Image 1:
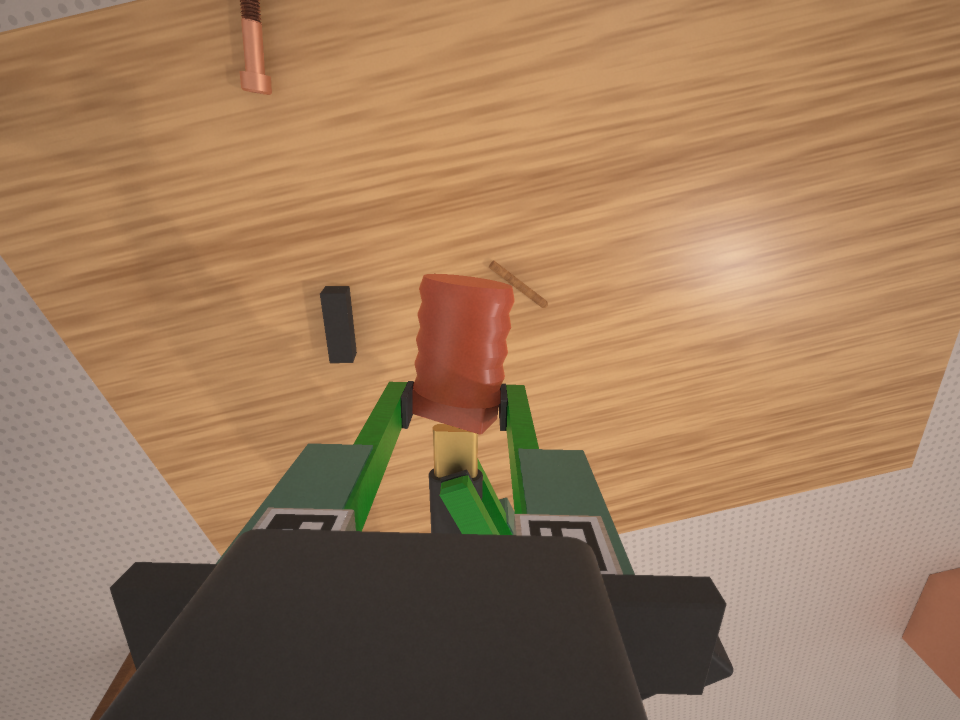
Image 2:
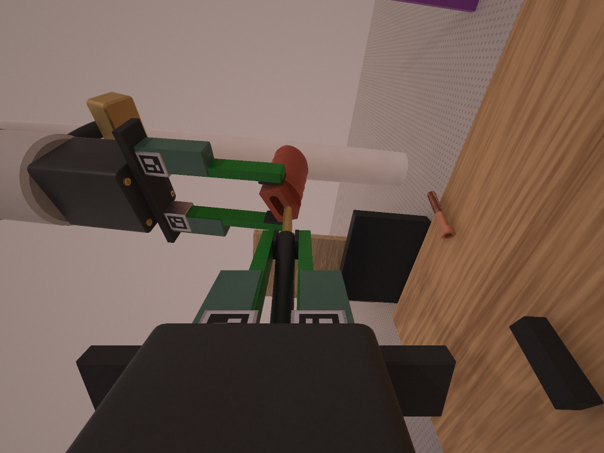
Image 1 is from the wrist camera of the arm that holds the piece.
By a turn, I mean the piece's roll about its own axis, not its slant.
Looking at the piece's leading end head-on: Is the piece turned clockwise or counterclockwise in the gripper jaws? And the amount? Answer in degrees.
counterclockwise, 23°

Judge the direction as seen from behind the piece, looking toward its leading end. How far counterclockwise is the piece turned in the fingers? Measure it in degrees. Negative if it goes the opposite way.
-23

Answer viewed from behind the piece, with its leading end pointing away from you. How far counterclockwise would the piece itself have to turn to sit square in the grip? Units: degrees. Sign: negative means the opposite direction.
23

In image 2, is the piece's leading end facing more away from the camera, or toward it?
toward
